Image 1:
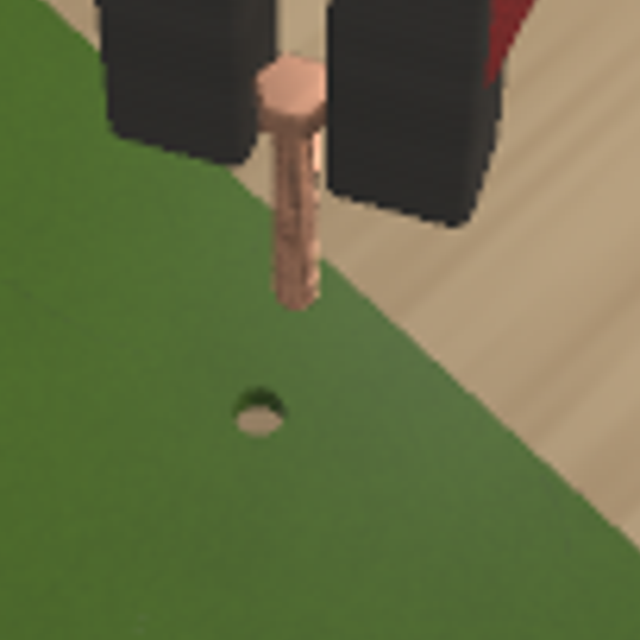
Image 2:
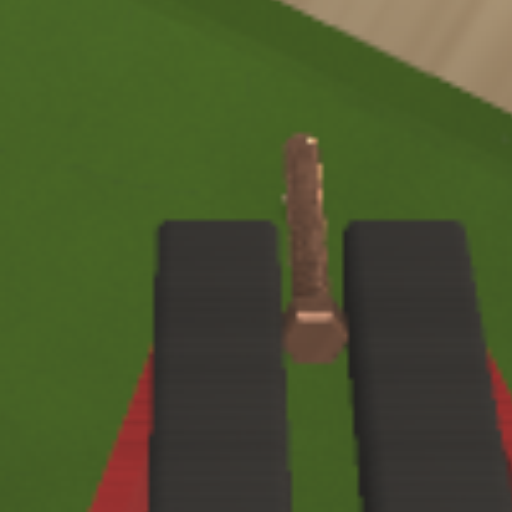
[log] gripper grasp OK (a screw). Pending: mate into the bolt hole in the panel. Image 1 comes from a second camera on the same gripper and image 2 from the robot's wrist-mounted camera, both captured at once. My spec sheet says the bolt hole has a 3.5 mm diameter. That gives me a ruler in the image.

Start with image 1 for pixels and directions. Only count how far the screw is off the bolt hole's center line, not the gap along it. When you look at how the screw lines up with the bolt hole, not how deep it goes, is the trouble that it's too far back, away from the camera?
Yes
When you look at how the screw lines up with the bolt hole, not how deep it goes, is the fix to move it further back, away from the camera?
No
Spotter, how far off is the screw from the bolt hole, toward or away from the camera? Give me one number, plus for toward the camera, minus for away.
-7.6 mm
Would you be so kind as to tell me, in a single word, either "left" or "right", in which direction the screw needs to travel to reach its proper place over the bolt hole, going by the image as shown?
left
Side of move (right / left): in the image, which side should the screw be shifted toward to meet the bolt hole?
Left
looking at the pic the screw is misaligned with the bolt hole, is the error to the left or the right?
to the right
